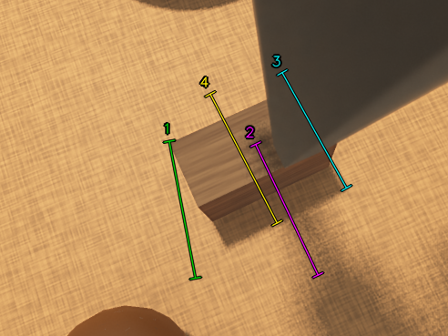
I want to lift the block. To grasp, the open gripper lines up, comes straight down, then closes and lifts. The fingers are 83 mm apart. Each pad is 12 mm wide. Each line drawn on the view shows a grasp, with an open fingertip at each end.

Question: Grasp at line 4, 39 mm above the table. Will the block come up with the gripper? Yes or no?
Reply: Yes
